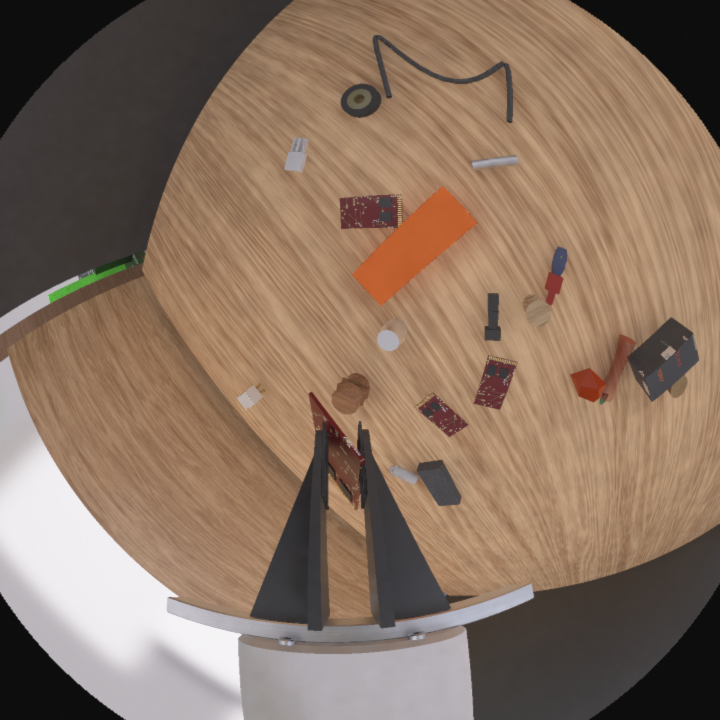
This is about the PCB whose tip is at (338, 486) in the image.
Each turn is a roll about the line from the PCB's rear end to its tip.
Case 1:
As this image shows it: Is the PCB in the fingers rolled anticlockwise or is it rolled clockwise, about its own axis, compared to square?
Anticlockwise
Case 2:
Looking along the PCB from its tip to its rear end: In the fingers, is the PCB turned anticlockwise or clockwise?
Clockwise
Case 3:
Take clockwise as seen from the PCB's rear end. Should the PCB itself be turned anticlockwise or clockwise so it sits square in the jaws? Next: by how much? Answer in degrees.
Clockwise, 32 degrees
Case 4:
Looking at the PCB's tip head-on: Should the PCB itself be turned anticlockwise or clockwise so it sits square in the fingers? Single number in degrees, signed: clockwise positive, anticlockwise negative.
-32
